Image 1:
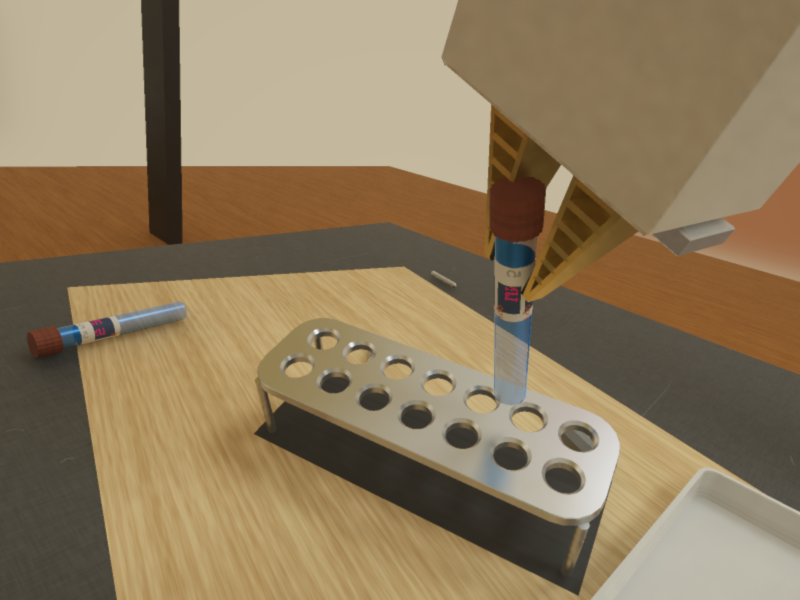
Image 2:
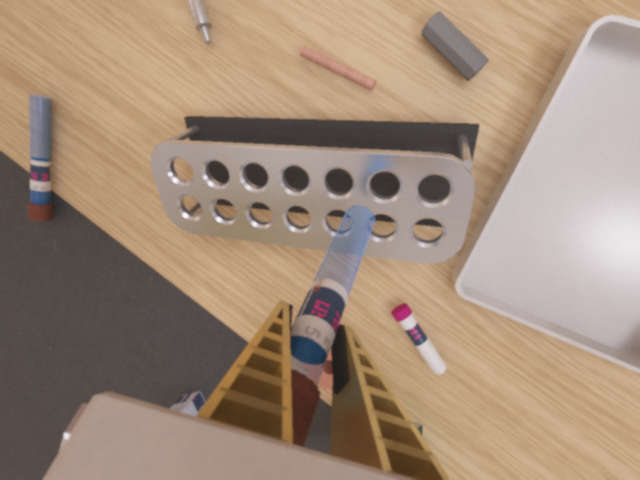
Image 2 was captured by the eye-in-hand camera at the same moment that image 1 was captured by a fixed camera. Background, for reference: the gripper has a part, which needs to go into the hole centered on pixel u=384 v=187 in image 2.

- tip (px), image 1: (509, 393)
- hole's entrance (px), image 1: (528, 416)
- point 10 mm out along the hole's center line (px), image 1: (531, 402)
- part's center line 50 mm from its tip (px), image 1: (512, 313)
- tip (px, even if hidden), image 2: (360, 217)
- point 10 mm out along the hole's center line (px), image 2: (381, 195)
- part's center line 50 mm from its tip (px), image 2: (330, 289)
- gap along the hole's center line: 19 mm
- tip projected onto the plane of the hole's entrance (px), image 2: (366, 199)
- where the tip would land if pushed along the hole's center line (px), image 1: (505, 421)

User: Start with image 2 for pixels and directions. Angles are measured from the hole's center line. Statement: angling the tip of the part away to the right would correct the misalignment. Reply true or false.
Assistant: false

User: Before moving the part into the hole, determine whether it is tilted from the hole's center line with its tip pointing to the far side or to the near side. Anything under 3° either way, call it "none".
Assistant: near side

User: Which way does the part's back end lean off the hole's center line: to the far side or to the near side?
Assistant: far side

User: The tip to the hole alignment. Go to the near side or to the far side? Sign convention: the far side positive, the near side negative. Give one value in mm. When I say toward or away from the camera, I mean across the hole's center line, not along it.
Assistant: -10

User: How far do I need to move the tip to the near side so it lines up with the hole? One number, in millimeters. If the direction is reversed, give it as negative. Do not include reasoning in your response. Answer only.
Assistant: 10
